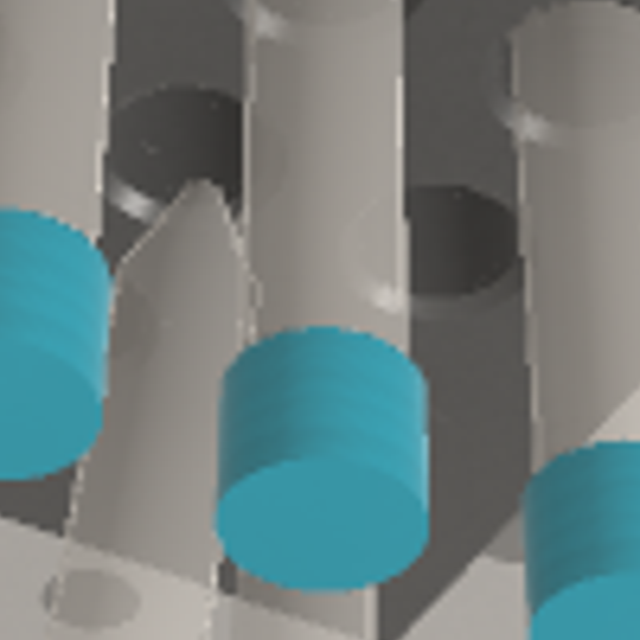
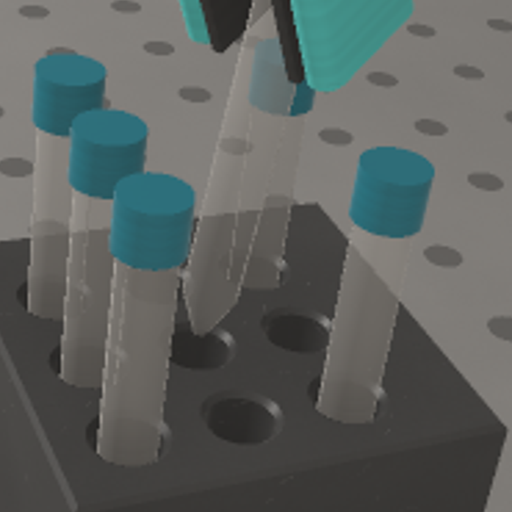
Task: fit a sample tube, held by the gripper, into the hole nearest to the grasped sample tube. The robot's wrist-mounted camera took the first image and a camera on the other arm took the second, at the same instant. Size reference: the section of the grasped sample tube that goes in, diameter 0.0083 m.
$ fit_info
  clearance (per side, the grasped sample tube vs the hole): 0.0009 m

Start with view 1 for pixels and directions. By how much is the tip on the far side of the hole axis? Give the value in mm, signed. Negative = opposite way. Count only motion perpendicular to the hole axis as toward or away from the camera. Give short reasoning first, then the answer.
View 1: tip at (203, 192), hole at (187, 158)
View 2: tip at (199, 331), hole at (197, 345)
Let g be the gap along the axis, d the offset away from view 1's camera, and s the offset to the right in view 1
s ≈ 1.0 mm
In view 1 it looks 1.9 mm out along the axis: 0.71 g + 0.7 d = 1.9
In view 2 it looks 0.1 mm across the axis (right is positive): 0.62 d - 0.78 s = 0.1
Solving: g = 1.3 mm, d = 1.4 mm
So: 1.4
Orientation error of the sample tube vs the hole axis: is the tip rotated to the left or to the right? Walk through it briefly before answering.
Tip at (203, 192)
20 mm back along its center line: (157, 461)
If it were straight, that would be at (192, 456)
The difference has a component of 35.0 px to the left
At about 18.41 px/mm, that's 35.0 / 18.41 = 1.9 mm
Its back end leans asin(1.9 / 20) = 5° that way, so its tip points to the right
So: right
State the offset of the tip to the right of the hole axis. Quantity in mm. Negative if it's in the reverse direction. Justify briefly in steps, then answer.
Tip at (203, 192), hole at (187, 158)
Gap along the axis ≈ 1.2 mm
Pushed straight in, it lands at (204, 177)
Its miss has a component of 17.5 px to the right
Scale that way ≈ 16.97 px/mm
Offset = 17.5 / 16.97 = 1.0 mm
So: 1.0
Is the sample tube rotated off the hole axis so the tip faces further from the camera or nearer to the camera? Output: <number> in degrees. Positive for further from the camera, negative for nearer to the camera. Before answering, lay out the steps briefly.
Tip at (203, 192)
20 mm back along its center line: (157, 461)
If it were straight, that would be at (192, 456)
The difference has a component of 8.1 px further from the camera
At about 11.73 px/mm, that's 8.1 / 11.73 = 0.7 mm
Its back end leans asin(0.7 / 20) = 2° that way, so its tip points nearer to the camera
So: -2
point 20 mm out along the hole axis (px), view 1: (175, 420)
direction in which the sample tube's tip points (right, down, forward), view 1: [0.17, -0.70, 0.69]
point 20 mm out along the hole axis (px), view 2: (212, 232)
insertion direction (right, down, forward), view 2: [-0.11, 0.84, 0.54]
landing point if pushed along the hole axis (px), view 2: (199, 338)
